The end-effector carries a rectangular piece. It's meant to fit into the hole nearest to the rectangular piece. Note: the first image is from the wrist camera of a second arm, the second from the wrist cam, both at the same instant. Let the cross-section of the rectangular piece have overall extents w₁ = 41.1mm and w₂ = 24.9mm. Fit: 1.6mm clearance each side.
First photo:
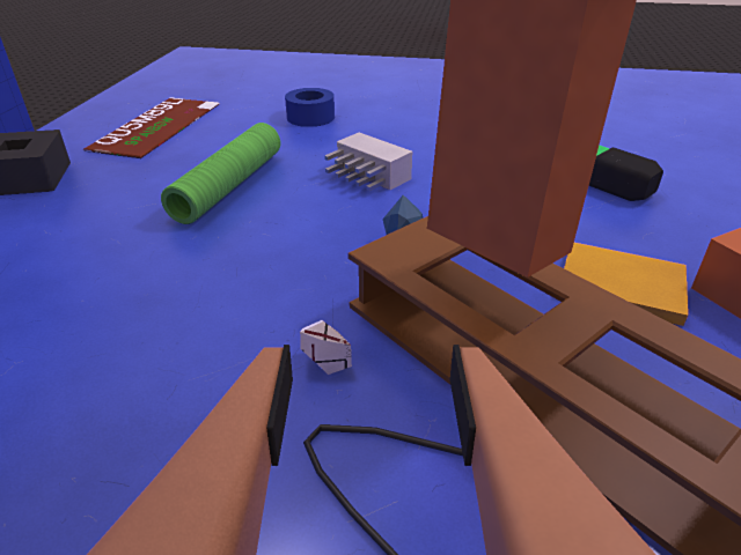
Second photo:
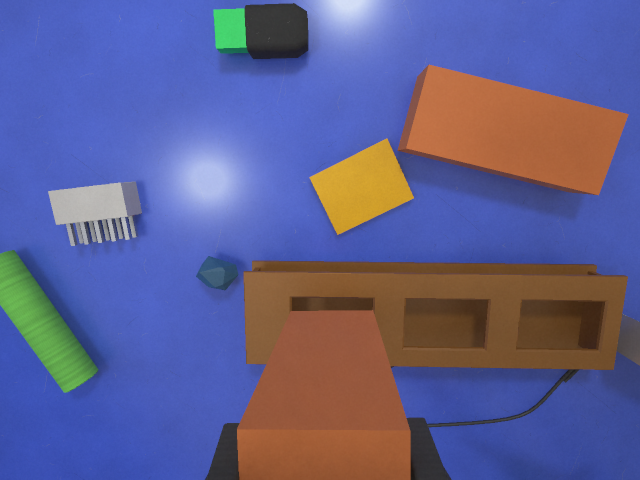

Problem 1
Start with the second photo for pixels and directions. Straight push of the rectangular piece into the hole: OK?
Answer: No. Swing the rectangular piece's tail end 5° further from the camera, pivoting on its tip. Then push it straight in.
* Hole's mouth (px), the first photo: [488, 283]
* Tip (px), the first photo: [497, 240]
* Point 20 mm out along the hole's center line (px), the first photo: [495, 235]
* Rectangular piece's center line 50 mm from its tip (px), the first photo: [524, 87]
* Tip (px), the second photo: [332, 334]
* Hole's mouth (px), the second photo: [331, 323]
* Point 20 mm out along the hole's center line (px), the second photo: [332, 338]
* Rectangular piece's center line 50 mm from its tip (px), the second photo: [329, 380]
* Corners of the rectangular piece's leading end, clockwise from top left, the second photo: [290, 311], [373, 310], [373, 358], [292, 359]
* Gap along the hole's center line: 17.6 mm
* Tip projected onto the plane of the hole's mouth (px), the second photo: [331, 321]
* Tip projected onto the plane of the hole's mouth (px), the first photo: [490, 282]
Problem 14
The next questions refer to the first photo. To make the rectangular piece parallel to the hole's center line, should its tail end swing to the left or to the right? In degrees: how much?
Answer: Left, 1°
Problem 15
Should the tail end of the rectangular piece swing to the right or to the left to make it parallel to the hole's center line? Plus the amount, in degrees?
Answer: Left, 1°
